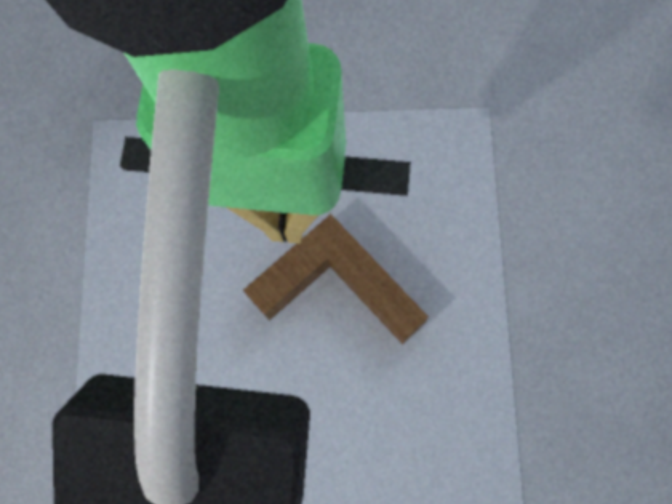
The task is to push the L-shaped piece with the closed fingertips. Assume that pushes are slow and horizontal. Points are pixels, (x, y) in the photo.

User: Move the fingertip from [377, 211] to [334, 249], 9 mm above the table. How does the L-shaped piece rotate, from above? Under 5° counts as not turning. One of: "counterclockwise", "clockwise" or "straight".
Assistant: counterclockwise
